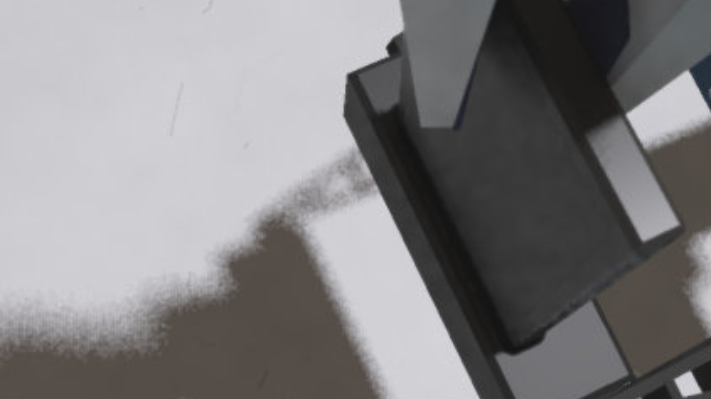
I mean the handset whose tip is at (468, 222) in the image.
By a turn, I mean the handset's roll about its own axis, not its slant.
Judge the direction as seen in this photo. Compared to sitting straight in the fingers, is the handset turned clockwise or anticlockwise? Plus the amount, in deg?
25.4 degrees anticlockwise

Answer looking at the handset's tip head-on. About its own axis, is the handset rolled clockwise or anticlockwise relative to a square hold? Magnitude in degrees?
25.4 degrees clockwise
